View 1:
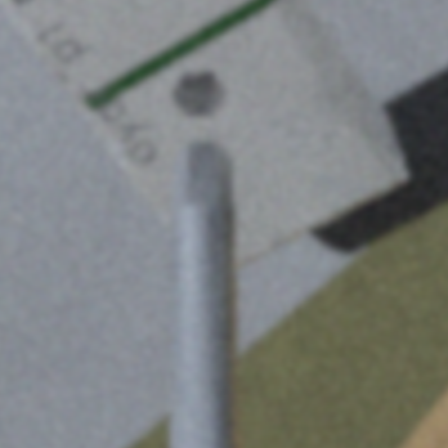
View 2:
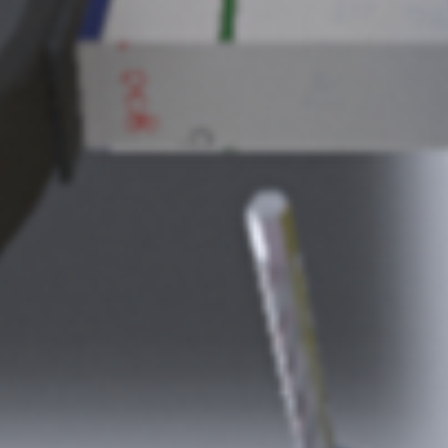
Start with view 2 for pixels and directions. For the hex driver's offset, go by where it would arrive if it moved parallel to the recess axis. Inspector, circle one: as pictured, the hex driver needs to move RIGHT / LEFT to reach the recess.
Right

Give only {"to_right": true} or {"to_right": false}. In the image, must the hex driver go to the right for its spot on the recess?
{"to_right": true}

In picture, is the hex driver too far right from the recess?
No

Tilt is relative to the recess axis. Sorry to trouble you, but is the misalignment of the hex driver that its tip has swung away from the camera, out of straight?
No

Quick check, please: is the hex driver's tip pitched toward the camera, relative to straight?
Yes

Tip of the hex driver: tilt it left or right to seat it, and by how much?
Right by 8°

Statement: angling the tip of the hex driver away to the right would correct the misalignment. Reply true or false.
true

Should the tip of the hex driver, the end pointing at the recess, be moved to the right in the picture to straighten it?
Yes
